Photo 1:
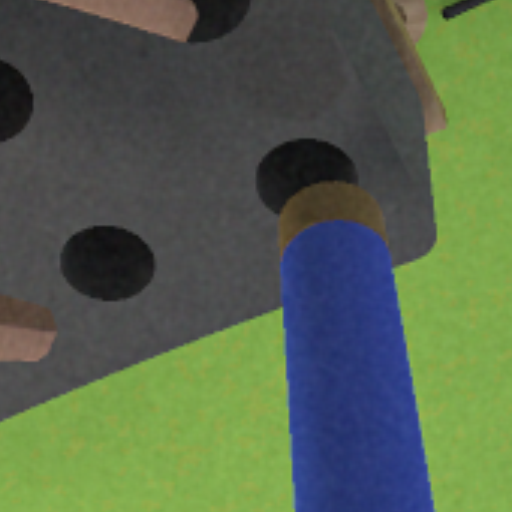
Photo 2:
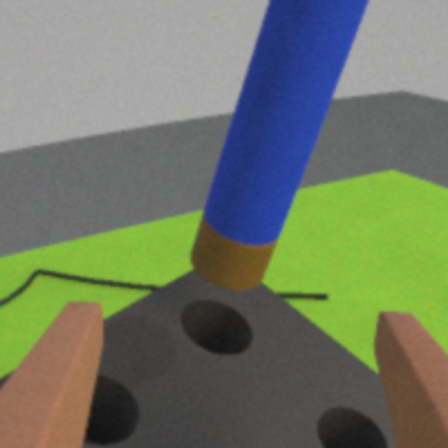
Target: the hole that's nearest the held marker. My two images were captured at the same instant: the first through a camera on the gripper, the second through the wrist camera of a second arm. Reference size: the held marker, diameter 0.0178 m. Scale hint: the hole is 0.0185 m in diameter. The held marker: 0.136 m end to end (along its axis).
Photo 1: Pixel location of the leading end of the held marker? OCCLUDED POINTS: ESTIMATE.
[330, 222]

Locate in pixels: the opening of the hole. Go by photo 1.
[306, 181]

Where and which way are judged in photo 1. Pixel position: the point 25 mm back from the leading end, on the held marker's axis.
[340, 306]

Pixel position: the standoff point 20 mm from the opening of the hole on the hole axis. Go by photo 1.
[304, 244]

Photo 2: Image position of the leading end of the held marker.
[226, 267]

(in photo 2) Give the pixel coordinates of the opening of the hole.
[217, 326]

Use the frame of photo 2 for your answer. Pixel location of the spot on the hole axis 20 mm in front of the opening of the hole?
[246, 265]

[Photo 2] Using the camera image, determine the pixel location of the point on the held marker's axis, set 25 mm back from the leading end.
[257, 177]

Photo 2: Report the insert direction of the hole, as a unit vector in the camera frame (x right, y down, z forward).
[-0.33, 0.71, 0.61]

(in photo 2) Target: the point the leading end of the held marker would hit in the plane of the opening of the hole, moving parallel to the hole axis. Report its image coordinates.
[204, 314]

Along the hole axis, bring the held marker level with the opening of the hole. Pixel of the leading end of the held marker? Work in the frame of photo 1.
[331, 175]

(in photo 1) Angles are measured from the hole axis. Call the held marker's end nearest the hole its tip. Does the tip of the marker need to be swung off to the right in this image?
Yes.

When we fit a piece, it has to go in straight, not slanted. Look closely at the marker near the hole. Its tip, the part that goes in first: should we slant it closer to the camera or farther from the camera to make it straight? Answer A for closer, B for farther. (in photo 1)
A

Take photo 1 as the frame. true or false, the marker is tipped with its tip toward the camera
false

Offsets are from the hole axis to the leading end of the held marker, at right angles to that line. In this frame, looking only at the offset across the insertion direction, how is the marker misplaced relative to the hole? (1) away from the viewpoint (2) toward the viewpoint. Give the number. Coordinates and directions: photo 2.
1

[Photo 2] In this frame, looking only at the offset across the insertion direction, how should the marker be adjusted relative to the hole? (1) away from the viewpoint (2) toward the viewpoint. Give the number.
2
